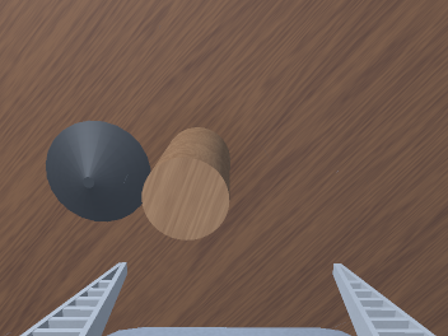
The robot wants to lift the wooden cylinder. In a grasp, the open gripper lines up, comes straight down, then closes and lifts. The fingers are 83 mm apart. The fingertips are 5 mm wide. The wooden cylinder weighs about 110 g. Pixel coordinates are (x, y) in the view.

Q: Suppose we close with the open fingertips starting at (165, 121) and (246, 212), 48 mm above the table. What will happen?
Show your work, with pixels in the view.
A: Way in: clear.
The fingers overlap it by 51 mm from their tips.
Width at the pads: 47 mm
Once gripped, the pads press on it about 15° from head-on.
Weight: about 110 g
Center of mass: (193, 176), 11 mm horizontally from the middle of where it's gripped
The pads can hold that.
Answer: It's held firmly, and lifts cleanly.
